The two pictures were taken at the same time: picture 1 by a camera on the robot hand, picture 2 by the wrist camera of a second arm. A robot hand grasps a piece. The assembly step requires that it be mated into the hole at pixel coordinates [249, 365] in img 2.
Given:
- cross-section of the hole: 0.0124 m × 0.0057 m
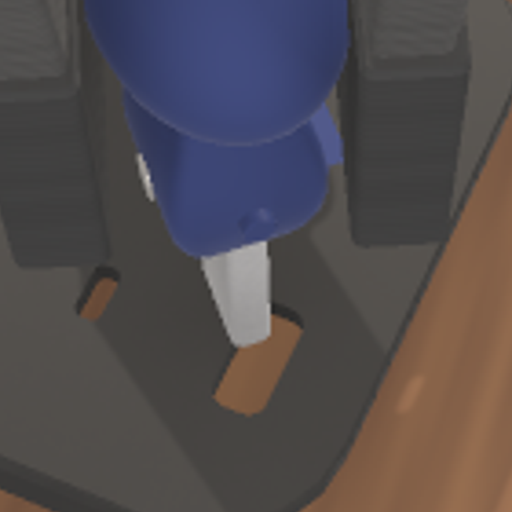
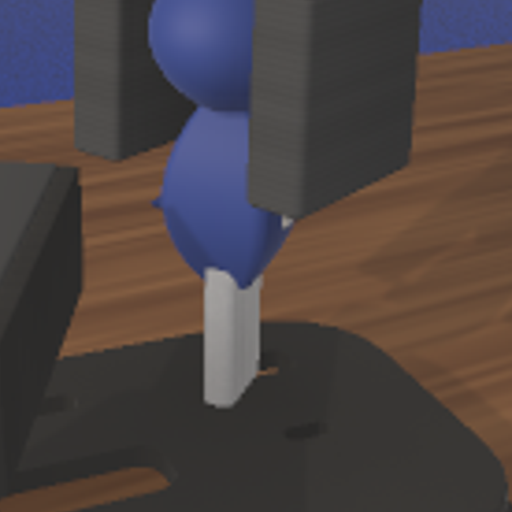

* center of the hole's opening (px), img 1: x=258, y=357
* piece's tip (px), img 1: x=236, y=300
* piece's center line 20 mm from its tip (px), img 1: x=228, y=193
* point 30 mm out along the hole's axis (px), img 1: x=250, y=205
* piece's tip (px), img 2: x=231, y=385
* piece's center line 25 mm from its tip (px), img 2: x=234, y=213
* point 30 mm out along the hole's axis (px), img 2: x=258, y=161
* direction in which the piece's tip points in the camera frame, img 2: [-0.03, 0.96, 0.29]
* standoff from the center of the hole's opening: 0.3 mm
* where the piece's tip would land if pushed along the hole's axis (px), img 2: x=231, y=387
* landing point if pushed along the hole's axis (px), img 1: x=236, y=301

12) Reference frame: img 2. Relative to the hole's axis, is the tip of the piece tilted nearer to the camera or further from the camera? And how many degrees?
1.5 degrees further

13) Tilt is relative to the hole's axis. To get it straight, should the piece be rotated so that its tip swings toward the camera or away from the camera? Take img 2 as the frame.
Toward the camera

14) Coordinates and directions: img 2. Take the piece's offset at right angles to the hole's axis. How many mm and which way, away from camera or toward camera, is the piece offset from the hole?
6.1 mm toward the camera.

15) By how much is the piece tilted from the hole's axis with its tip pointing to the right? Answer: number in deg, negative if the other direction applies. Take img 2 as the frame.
1.0

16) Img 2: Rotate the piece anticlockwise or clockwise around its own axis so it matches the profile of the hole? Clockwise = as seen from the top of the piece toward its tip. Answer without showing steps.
clockwise

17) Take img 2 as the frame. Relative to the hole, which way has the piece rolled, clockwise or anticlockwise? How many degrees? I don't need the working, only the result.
43.5 degrees anticlockwise

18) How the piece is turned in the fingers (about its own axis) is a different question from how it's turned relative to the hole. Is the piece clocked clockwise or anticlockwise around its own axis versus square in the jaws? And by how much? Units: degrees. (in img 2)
15.3 degrees anticlockwise

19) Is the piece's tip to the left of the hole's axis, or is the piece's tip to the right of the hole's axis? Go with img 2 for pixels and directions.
left

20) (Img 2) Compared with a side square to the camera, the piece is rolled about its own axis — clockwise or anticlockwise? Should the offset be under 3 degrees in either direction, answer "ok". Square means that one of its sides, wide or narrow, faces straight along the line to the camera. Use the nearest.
clockwise

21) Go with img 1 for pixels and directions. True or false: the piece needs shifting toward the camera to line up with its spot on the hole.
True
